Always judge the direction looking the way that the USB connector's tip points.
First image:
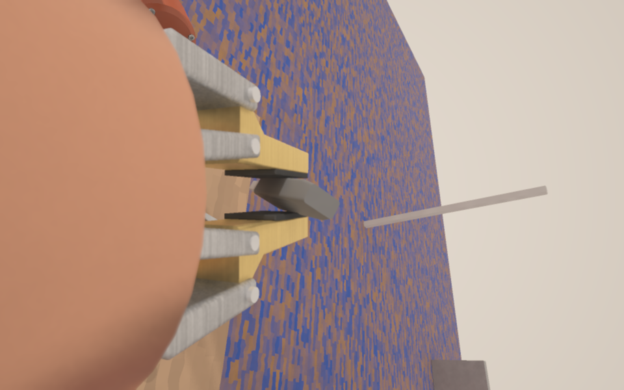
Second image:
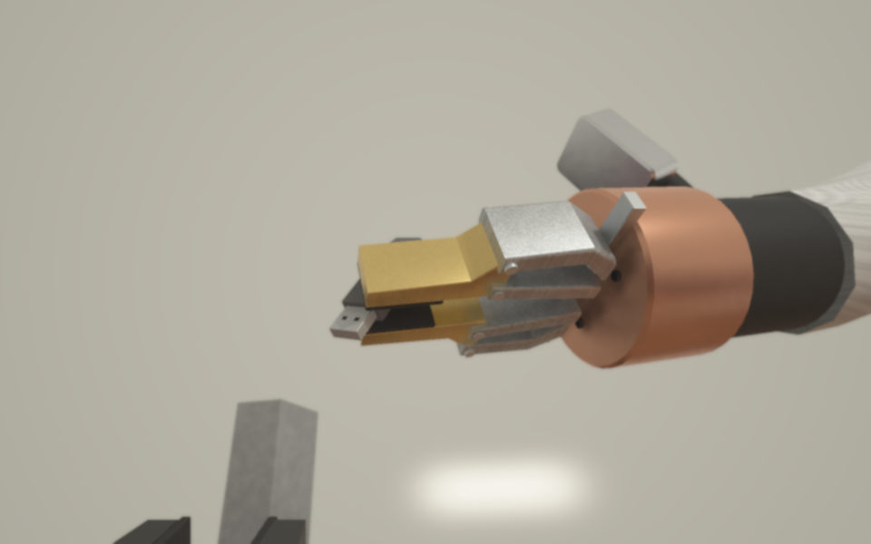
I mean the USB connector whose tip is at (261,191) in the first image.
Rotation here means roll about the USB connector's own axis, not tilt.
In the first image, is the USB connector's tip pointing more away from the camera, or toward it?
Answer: Away
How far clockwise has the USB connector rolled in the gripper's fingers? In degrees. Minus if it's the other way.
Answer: 30
